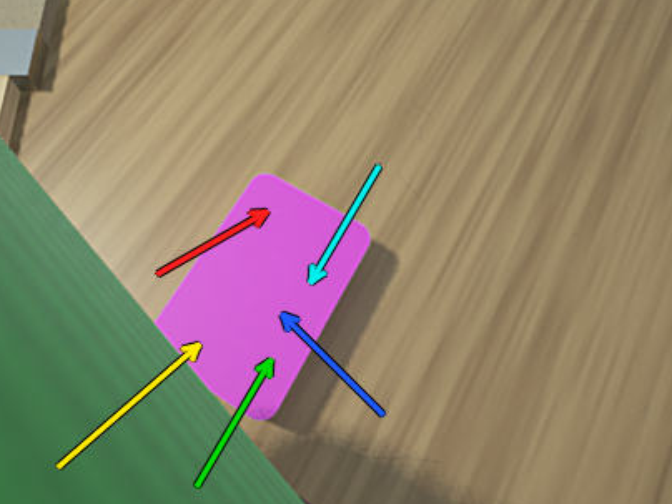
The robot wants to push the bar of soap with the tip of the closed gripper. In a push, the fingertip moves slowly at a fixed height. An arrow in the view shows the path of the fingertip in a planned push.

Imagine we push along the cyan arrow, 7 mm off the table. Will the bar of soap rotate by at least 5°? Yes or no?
Yes
